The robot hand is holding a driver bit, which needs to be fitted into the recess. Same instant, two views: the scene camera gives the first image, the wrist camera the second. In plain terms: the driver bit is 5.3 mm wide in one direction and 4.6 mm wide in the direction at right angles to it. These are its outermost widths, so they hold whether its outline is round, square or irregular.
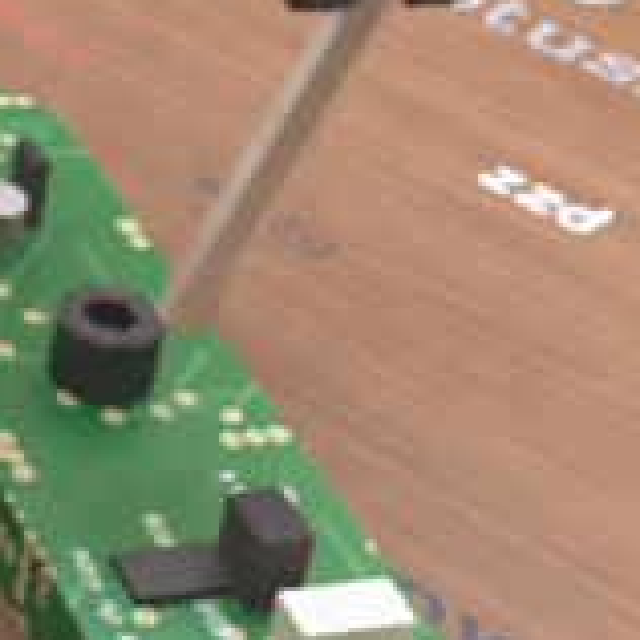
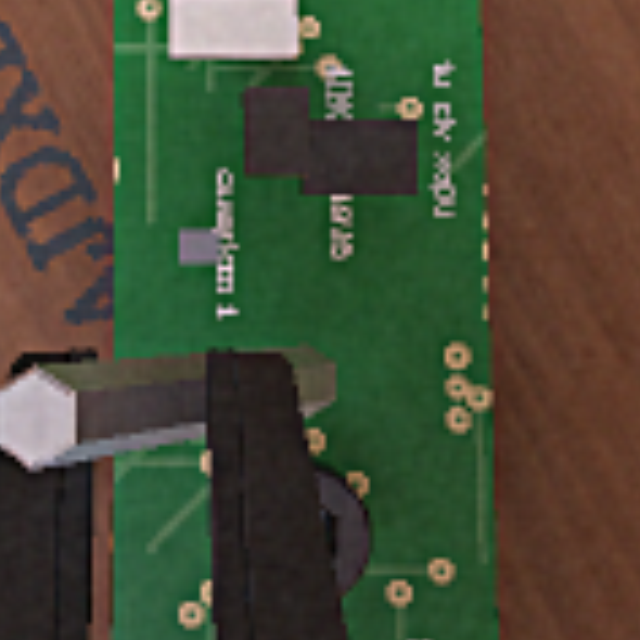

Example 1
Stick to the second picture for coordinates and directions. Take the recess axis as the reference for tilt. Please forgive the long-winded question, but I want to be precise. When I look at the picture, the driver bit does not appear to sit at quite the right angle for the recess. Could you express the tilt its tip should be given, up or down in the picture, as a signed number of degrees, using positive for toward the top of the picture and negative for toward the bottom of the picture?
+2°
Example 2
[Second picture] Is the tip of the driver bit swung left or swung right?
It's swung right.
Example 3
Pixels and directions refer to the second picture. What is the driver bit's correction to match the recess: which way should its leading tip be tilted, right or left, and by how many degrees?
Left, 19 degrees
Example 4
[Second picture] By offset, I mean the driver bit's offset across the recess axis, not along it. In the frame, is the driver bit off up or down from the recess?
up
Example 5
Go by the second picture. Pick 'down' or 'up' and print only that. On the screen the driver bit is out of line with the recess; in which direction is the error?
up
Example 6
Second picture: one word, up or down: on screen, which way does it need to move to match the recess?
down
